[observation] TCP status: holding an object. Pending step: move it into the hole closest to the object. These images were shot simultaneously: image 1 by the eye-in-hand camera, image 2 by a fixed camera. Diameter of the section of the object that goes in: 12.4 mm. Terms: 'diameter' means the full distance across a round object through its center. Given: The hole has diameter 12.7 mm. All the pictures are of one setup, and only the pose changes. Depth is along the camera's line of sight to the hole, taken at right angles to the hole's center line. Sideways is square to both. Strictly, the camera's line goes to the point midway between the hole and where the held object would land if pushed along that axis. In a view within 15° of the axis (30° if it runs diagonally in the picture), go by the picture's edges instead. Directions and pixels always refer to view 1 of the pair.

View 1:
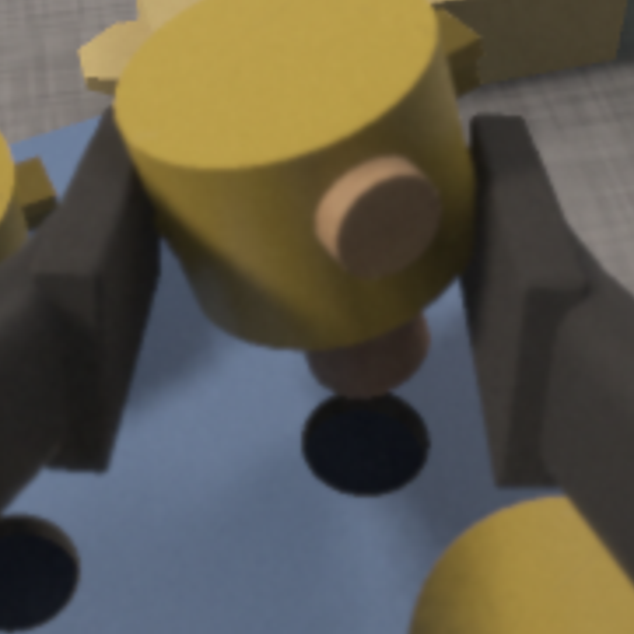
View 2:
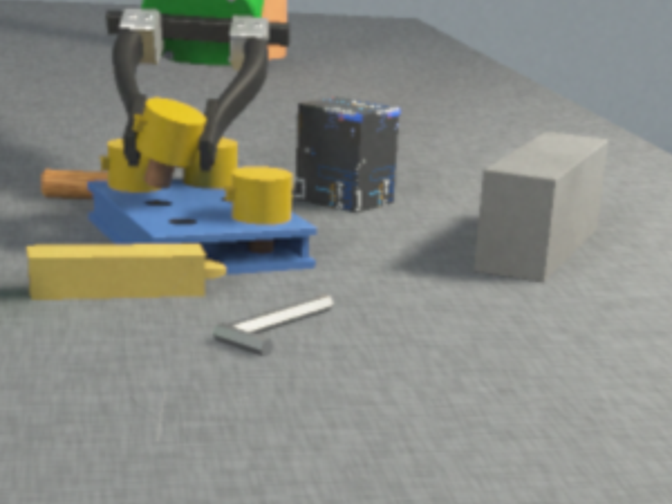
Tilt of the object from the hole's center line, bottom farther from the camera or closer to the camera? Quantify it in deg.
closer, 5°

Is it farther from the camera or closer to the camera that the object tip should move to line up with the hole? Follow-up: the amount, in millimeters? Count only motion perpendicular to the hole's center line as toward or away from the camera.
closer, 4 mm

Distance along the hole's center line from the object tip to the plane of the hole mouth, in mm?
10 mm

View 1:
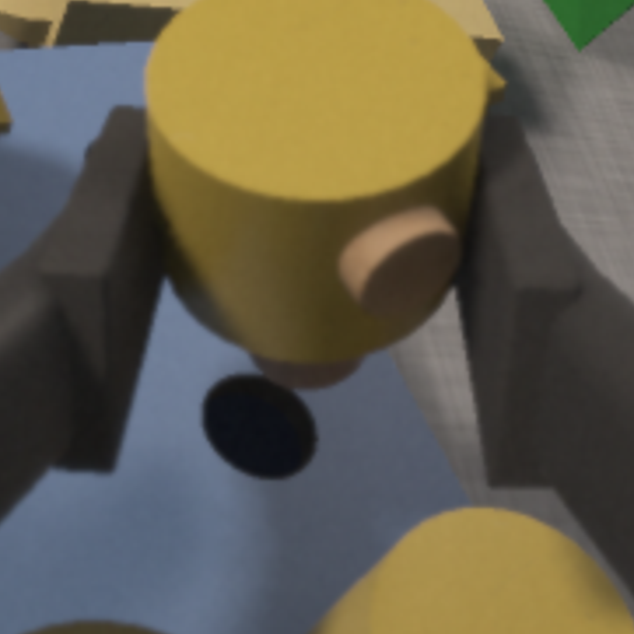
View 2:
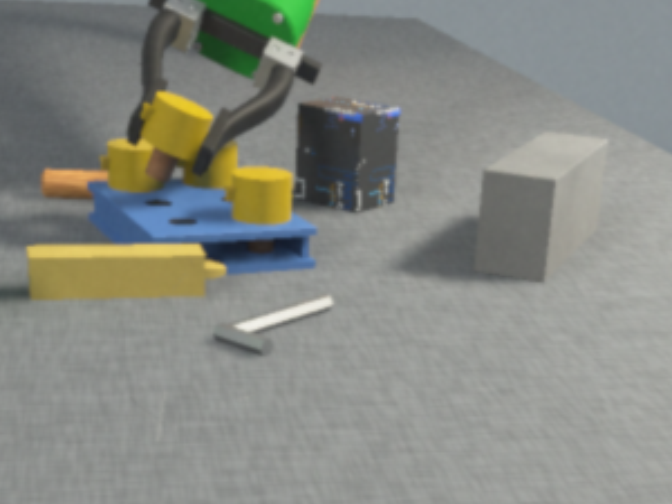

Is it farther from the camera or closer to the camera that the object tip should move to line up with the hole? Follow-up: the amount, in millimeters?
closer, 2 mm

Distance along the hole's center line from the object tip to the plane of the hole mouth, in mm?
13 mm

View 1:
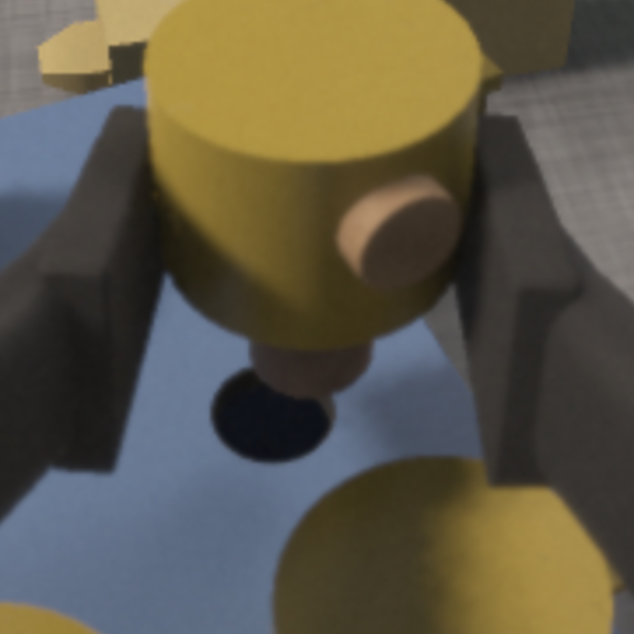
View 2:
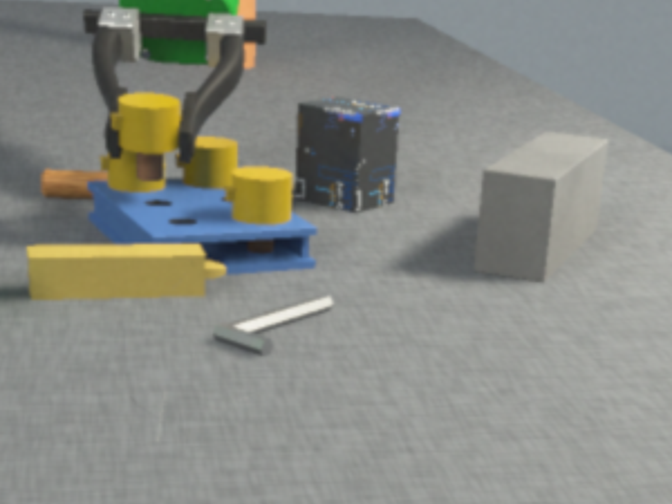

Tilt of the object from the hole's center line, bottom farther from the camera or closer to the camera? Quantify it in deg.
closer, 4°

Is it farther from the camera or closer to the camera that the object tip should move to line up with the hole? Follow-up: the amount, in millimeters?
farther, 1 mm

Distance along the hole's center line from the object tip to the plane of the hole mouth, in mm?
11 mm

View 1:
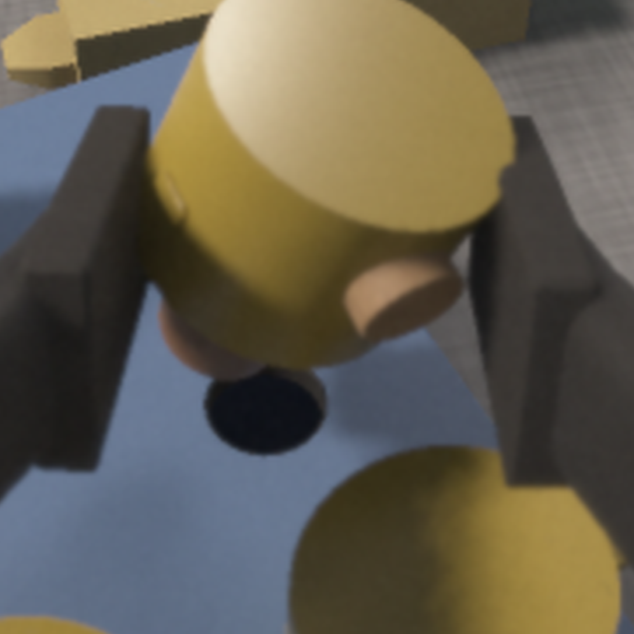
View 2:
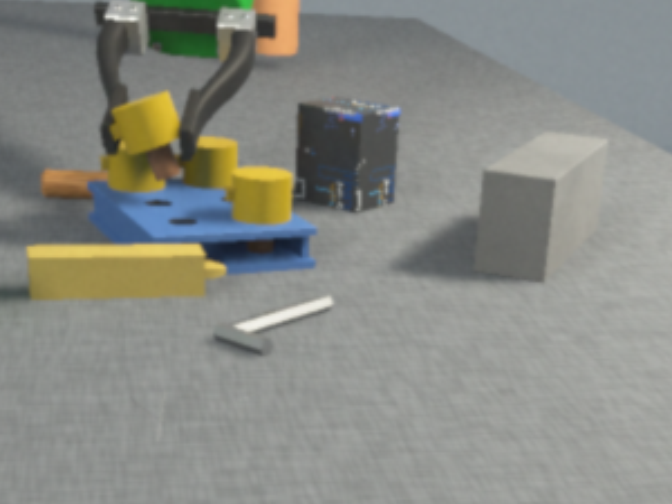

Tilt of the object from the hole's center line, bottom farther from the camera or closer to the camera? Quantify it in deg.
farther, 3°

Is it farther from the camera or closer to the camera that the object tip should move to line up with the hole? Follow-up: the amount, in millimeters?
closer, 1 mm

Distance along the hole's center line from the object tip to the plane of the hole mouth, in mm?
13 mm

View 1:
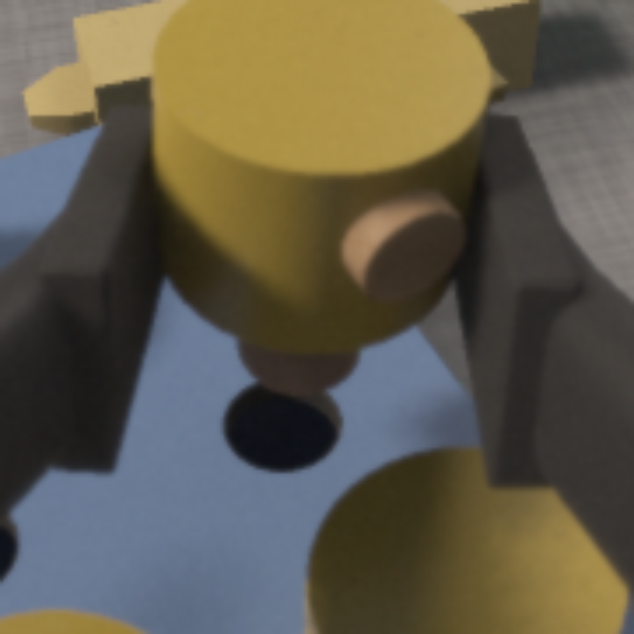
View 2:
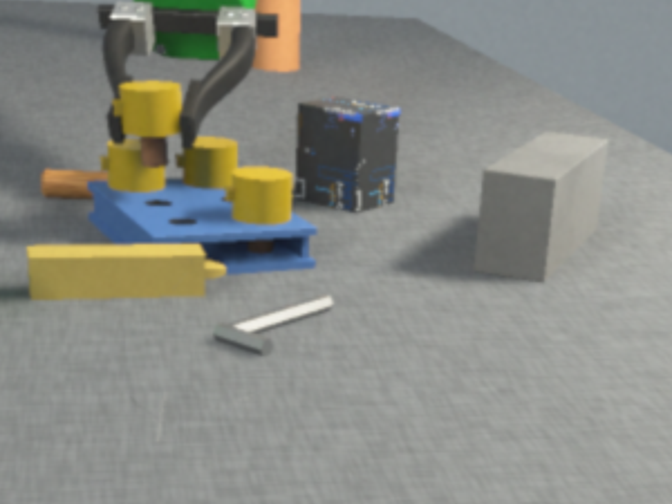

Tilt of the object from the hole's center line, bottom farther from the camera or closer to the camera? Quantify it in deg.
0°

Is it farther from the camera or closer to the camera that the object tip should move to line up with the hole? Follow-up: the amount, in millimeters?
farther, 4 mm

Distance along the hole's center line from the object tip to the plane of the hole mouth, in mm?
17 mm
